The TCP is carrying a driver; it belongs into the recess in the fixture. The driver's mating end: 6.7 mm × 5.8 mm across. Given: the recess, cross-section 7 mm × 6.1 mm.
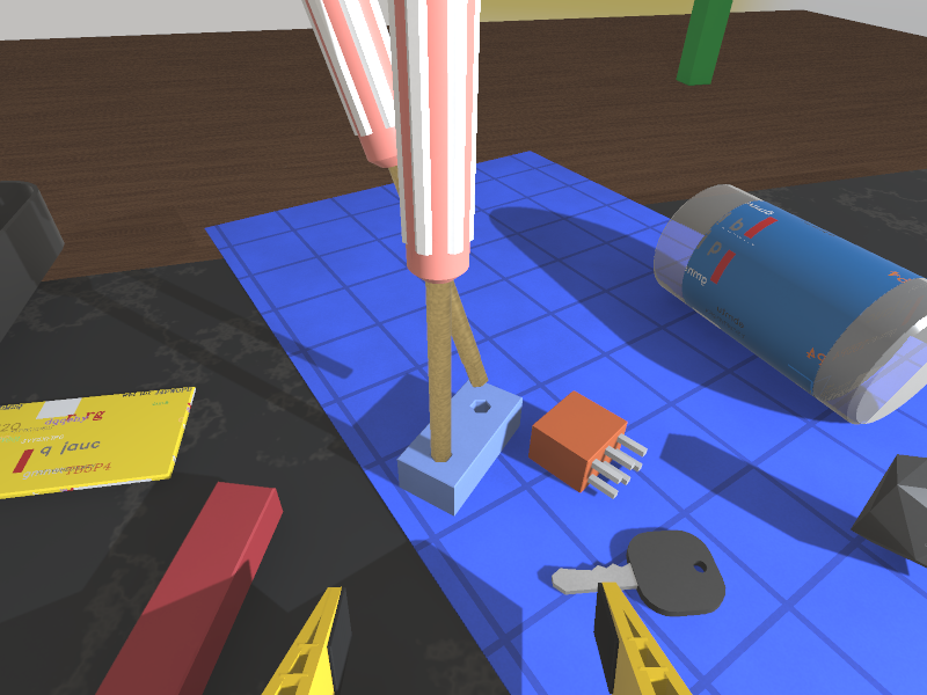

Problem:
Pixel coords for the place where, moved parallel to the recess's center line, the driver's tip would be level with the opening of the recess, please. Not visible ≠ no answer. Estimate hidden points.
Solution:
(478,411)
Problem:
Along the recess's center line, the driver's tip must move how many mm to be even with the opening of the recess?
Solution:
14 mm
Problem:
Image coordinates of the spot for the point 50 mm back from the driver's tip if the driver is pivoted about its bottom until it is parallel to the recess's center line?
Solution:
(485,255)
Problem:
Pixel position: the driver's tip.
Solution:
(479,382)
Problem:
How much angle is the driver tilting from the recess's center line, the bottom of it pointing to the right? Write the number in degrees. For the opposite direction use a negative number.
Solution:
19
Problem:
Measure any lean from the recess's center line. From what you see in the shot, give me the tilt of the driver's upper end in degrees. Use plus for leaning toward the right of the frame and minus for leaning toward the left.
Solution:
-19°
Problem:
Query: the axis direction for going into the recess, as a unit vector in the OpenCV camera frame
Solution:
[-0.01, 0.78, 0.63]
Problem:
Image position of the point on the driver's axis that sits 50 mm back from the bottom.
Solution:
(431,252)
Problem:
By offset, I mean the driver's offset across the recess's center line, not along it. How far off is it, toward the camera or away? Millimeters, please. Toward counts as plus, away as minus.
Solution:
+3 mm
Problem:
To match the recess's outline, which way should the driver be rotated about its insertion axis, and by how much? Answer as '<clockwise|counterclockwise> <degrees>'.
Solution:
counterclockwise 10
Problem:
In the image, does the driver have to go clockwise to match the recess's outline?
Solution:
No.
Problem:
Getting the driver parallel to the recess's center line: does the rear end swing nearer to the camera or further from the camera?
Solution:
Nearer
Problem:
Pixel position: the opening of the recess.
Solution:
(480,406)
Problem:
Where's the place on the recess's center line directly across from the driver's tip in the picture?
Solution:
(482,377)
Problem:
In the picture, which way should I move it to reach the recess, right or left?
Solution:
right
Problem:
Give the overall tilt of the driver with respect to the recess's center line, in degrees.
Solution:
20°
